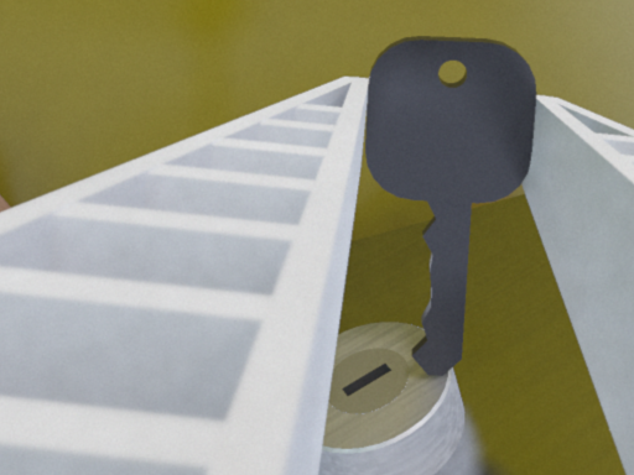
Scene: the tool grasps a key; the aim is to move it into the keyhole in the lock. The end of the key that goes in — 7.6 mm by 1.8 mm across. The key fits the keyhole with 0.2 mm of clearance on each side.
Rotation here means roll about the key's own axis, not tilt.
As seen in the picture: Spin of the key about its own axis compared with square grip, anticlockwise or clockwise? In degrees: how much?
0°
